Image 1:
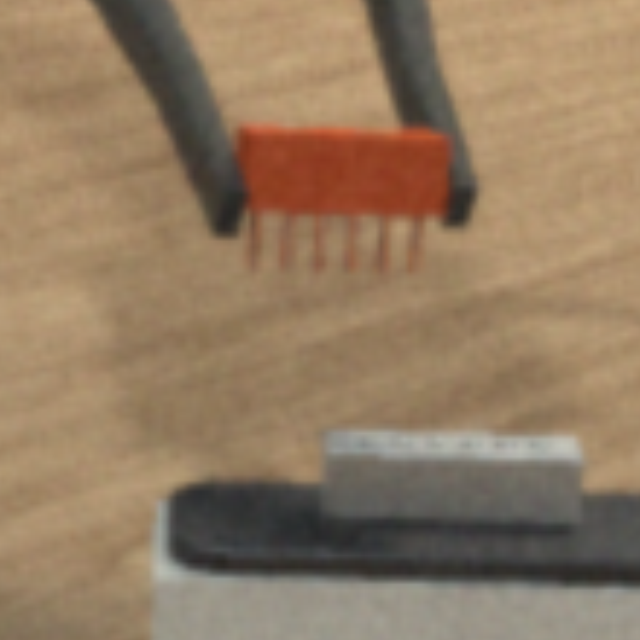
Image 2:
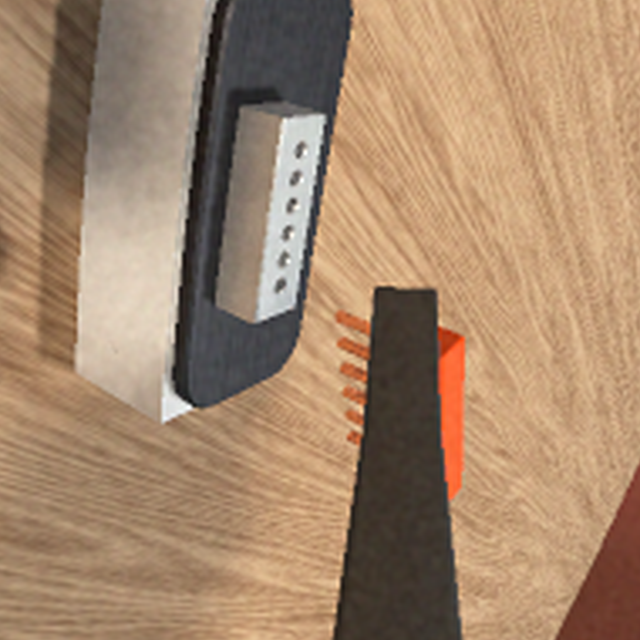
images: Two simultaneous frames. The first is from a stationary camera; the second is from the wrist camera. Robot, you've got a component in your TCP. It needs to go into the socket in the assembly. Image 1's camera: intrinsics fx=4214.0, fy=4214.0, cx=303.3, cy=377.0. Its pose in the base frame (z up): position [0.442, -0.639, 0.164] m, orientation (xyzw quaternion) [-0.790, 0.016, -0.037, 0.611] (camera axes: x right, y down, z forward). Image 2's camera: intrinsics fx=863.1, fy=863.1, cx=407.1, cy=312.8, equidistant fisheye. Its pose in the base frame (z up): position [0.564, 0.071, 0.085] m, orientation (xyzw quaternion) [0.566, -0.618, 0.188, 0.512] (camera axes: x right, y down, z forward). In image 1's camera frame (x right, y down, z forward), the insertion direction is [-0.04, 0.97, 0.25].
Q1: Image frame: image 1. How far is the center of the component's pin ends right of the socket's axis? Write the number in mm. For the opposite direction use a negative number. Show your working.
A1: Leading end at (333, 271), socket at (453, 443)
Gap along the axis ≈ 22.9 mm
Pushed straight in, it lands at (327, 420)
Its miss has a component of 126.8 px left
Scale that way ≈ 6.75 px/mm
Offset = 126.8 / 6.75 = 18.8 mm
Final answer: -18.8

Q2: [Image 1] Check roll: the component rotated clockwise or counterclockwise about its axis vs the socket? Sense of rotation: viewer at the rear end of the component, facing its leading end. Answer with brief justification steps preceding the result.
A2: Across its leading end, its midline runs from (248, 269) to (417, 273)
Matched to the socket, that would run from (243, 265) to (423, 278)
So it's rolled about 18° counterclockwise
Final answer: Counterclockwise

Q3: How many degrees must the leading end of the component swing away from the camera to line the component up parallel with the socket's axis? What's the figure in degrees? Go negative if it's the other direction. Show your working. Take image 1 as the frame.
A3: If it were straight, the component would be seen about 77° from end-on
It's seen about 82° from end-on
Its rear end leans 82 - 77 = 5° away from the camera, so its leading end points toward the camera
Final answer: 5

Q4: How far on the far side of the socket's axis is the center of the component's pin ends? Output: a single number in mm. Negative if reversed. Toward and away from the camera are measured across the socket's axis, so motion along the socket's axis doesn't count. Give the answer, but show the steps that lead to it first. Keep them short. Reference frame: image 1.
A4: Image 1: leading end at (333, 271), socket at (453, 443)
Image 2: leading end at (344, 379), socket at (290, 219)
Let g be the gap along the axis, d the offset away from image 1's camera, and s the offset to the right in image 1
s ≈ -18.8 mm
In image 1 it looks 24.6 mm out along the axis: 0.96 g + 0.26 d = 24.6
In image 2 it looks 17.2 mm out along the axis: 0.83 g - 0.52 d - 0.17 s = 17.2
Solving: g = 23.0 mm, d = 9.8 mm
Final answer: 9.8
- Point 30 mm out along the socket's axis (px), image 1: (462, 244)
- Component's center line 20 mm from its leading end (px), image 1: (344, 137)
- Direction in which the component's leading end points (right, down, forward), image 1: [-0.08, 0.98, 0.17]
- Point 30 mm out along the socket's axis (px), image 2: (437, 275)
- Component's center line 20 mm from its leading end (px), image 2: (448, 427)
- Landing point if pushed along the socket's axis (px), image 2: (238, 328)

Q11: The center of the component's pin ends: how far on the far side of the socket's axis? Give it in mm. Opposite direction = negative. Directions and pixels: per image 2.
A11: -1.7
